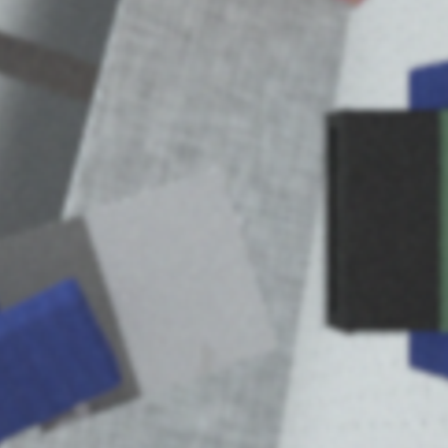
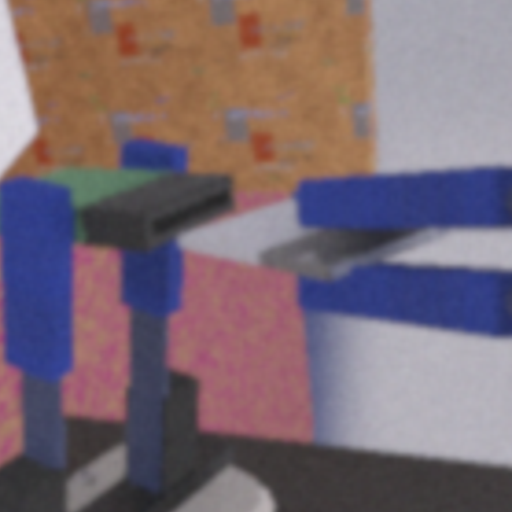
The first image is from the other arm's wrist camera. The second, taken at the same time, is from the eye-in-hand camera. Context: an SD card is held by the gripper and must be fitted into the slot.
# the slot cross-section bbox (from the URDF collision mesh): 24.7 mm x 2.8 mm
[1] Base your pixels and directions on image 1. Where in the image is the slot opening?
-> x=332, y=220
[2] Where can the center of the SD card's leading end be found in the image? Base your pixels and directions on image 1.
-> x=249, y=257
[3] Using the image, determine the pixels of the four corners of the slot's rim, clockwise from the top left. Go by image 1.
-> x=328, y=127, x=336, y=125, x=336, y=316, x=328, y=313
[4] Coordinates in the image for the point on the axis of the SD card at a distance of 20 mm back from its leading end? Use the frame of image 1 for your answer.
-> x=102, y=308
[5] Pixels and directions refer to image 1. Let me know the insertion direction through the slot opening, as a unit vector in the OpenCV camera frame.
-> [0.98, 0.00, 0.22]
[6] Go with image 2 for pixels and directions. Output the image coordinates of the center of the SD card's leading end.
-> x=235, y=222
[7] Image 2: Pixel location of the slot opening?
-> x=192, y=211
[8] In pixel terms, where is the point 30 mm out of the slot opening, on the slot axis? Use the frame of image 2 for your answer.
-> x=355, y=224
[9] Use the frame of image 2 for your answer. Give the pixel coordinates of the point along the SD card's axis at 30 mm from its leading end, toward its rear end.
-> x=381, y=247
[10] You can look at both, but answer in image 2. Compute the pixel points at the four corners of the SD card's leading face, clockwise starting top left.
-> x=177, y=235, x=288, y=199, x=289, y=211, x=179, y=247
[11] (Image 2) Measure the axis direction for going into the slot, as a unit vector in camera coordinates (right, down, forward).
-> [-0.74, -0.08, 0.66]
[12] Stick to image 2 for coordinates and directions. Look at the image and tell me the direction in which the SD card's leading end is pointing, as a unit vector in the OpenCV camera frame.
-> [-0.50, -0.12, 0.86]
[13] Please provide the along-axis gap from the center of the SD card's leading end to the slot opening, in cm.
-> 1.15 cm
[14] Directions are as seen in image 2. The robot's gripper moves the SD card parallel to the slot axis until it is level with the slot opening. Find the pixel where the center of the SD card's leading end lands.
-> x=178, y=218
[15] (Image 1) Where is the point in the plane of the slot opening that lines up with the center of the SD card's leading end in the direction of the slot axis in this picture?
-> x=332, y=256
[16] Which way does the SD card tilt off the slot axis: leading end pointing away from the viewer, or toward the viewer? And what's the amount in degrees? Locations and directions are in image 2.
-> Away, 18°
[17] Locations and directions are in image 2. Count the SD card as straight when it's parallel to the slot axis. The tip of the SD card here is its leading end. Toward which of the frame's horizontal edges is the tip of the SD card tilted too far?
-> Toward the top edge
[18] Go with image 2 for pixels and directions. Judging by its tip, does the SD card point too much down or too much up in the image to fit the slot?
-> up
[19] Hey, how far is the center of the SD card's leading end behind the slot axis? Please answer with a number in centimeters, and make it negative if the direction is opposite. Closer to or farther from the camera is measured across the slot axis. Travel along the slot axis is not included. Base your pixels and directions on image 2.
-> -0.45
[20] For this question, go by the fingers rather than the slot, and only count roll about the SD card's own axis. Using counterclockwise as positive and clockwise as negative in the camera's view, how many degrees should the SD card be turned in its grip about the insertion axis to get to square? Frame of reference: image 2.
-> -14°
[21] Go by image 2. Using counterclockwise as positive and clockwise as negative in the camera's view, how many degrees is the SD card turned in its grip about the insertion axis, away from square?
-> +14°
